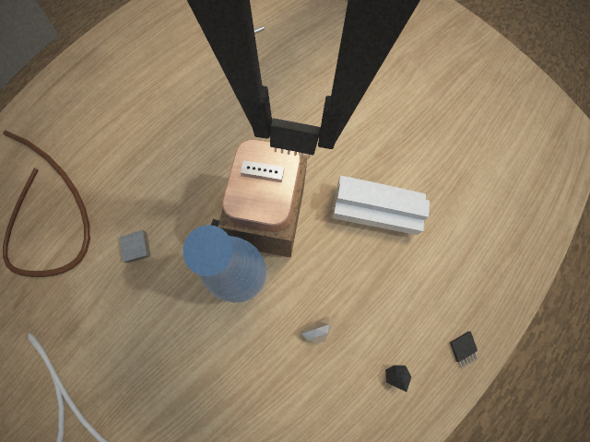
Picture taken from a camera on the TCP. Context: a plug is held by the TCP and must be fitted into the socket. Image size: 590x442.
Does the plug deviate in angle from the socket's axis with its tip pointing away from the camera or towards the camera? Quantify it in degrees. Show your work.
If it were straight, the plug would be seen about 27° from end-on
It's seen about 26° from end-on
Its rear end leans 27 - 26 = 1° towards the camera, so its tip points away from the camera
So: Away, 1 deg
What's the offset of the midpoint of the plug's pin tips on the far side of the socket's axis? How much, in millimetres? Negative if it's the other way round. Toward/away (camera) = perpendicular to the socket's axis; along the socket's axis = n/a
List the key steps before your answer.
Tip at [291, 154], socket at [262, 169]
Gap along the axis ≈ 30.2 mm
Pushed straight in, it lands at [291, 177]
Its miss has a component of 9.8 px towards the camera
Scale that way ≈ 1.49 px/mm
Offset = 9.8 / 1.49 = 6.6 mm
So: -6.6
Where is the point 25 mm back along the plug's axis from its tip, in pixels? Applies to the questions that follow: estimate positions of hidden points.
[295, 130]
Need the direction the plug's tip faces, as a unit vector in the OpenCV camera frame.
[-0.07, 0.25, 0.97]
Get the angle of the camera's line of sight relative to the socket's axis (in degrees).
25 deg
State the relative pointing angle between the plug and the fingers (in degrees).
5 deg
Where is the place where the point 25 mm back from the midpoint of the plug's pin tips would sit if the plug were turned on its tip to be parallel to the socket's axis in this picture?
[292, 129]
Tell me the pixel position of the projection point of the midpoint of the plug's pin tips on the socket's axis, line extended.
[257, 146]
